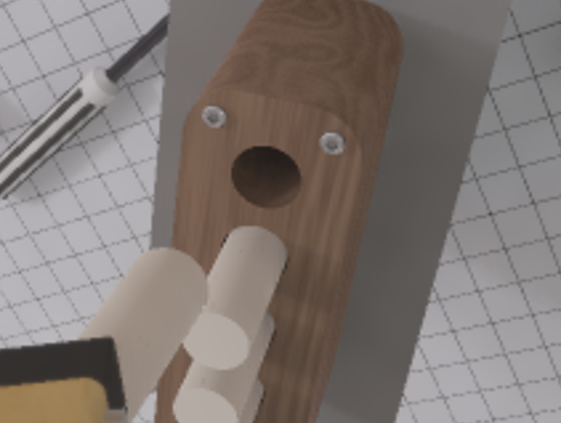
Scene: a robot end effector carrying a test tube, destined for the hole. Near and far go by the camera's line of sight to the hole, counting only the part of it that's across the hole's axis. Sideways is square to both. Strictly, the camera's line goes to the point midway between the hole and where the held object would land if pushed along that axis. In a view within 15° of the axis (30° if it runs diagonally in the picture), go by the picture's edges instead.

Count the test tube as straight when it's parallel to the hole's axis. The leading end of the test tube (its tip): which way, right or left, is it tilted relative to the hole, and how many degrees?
Right, 4°
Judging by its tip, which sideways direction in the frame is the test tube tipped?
Right
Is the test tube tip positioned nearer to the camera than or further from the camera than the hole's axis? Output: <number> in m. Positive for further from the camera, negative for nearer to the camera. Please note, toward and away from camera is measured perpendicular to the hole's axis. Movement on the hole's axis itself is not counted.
-0.0057
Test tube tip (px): [173, 279]
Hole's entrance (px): [266, 177]
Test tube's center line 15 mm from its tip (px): [130, 340]
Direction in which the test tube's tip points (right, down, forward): [0.39, -0.52, 0.76]
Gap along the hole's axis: 0.0430 m
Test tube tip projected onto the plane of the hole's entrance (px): [249, 137]
